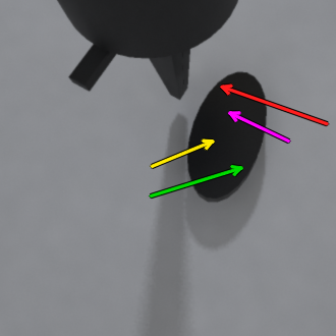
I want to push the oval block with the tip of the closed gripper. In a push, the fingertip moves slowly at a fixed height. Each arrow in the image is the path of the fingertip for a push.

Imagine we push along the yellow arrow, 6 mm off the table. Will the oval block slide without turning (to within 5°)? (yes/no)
yes
